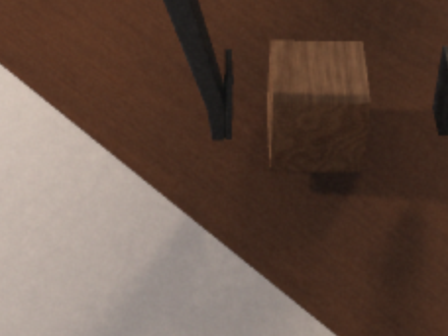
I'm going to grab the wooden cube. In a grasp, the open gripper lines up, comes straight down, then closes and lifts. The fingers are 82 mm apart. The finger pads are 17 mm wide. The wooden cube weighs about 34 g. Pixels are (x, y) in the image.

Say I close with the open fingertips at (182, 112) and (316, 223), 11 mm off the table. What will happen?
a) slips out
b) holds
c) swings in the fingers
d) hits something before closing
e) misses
e
